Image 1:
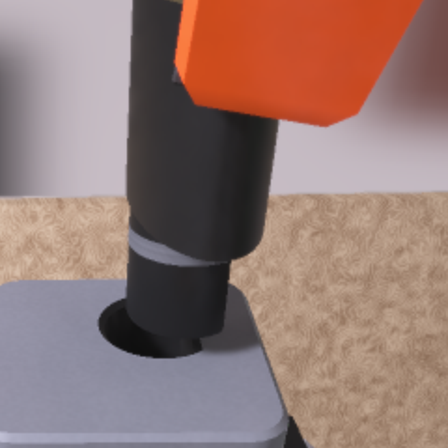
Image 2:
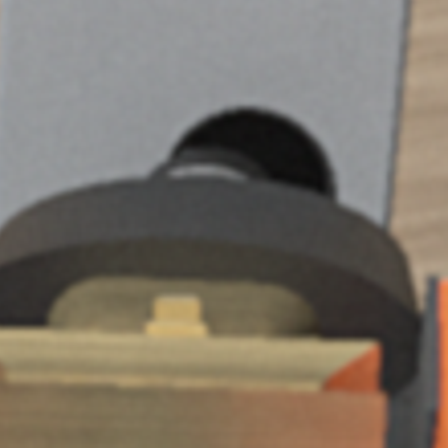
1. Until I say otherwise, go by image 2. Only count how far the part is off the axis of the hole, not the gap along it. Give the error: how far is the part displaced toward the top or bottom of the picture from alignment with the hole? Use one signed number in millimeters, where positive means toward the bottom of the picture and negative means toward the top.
+2.1 mm
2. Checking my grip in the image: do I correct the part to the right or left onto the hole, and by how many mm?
Right, 3.4 mm
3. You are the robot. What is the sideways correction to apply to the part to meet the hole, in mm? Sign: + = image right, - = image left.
+3.4 mm
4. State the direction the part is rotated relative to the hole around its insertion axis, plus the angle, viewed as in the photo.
counterclockwise, 2°
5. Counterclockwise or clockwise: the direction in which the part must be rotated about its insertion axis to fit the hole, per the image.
clockwise
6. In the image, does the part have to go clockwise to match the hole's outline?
Yes.
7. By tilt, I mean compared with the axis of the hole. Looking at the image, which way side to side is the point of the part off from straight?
Left
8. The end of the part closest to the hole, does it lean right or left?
It leans left.
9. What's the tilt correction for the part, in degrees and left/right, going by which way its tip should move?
3° right
